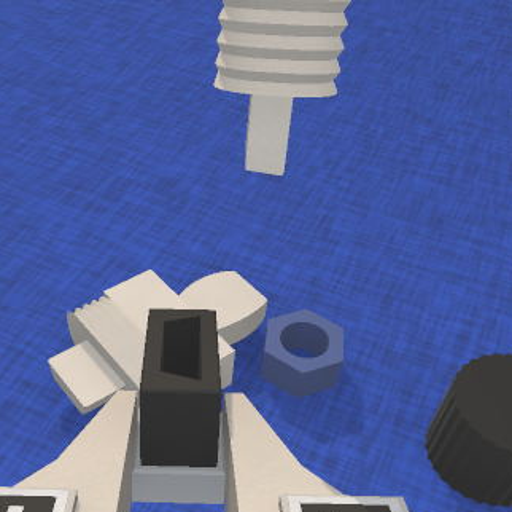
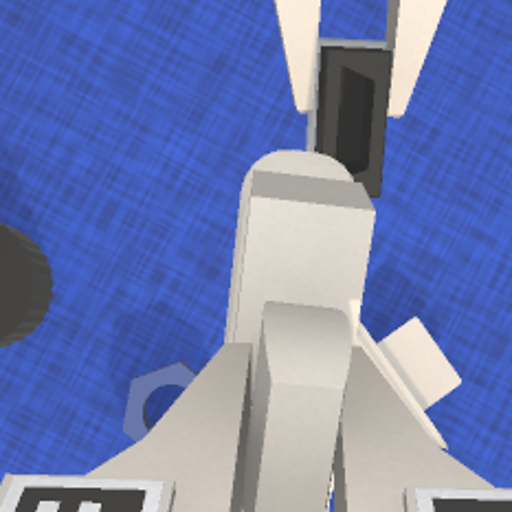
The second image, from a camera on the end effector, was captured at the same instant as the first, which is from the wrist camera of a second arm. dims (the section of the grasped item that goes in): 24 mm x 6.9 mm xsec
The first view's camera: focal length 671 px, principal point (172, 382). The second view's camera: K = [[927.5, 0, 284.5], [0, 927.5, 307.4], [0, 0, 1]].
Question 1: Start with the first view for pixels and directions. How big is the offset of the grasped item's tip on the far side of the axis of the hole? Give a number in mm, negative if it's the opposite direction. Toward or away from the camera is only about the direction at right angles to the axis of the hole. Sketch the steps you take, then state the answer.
Tip at (262, 159), hole at (181, 345)
Gap along the axis ≈ 27.7 mm
Pushed straight in, it lands at (251, 290)
Its miss has a component of 58.0 px further from the camera
Scale that way ≈ 2.23 px/mm
Offset = 58.0 / 2.23 = 26.0 mm
So: 26.0
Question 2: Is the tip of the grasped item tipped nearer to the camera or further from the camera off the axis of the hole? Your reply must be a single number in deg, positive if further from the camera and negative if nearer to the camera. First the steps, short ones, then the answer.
If it were straight, the grasped item would be seen about 76° from end-on
It's seen about 77° from end-on
Its tail end leans 77 - 76 = 1° further from the camera, so its tip points nearer to the camera
So: -1
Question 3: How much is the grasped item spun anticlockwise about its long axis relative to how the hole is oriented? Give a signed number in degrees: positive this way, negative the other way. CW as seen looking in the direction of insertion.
-4
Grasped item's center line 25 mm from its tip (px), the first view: (278, 13)
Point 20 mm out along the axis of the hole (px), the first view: (184, 242)
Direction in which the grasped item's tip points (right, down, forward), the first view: [-0.04, 0.85, 0.52]
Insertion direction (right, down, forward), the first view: [-0.01, 0.84, 0.54]
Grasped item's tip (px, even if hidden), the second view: (284, 270)
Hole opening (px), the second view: (354, 125)
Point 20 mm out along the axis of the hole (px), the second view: (366, 137)
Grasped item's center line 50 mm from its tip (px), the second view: (291, 369)
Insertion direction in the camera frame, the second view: [-0.05, -0.30, 0.95]
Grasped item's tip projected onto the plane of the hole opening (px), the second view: (278, 236)
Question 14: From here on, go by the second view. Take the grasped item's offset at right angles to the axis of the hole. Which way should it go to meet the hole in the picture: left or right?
Right
